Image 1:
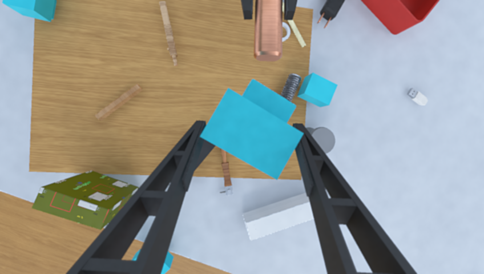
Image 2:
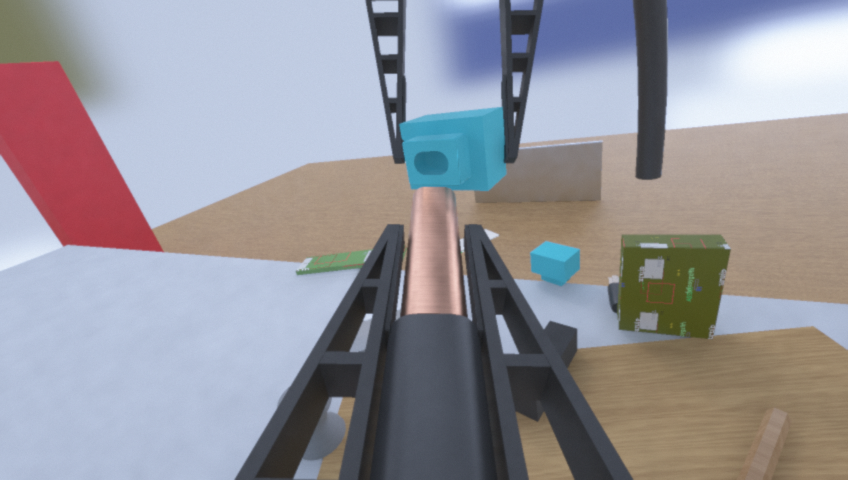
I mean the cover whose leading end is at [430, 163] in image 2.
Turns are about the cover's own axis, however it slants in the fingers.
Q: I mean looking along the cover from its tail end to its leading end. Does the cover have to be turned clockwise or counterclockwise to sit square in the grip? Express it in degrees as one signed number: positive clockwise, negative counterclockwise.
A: -9
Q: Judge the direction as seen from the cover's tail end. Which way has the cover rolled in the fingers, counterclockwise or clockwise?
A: Clockwise
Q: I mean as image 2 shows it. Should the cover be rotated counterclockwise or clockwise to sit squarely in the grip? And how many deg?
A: Clockwise, 9°
